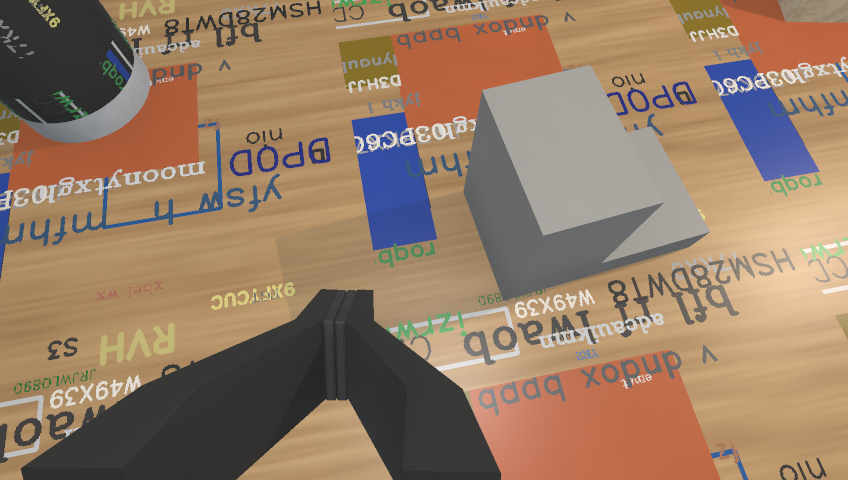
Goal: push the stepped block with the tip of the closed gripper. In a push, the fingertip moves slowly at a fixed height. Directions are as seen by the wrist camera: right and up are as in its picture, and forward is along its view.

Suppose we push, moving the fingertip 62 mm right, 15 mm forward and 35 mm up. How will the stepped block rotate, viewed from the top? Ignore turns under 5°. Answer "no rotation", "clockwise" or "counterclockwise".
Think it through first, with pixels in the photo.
The push goes from [347, 324] to [562, 201].
In the photo, it goes mostly right.
The center of mass is at [562, 196]. Projected to the push's height, it's at [593, 144].
The push's line passes below the center of mass.
Pushing right, below the center of mass, turns it counterclockwise.
Answer: counterclockwise
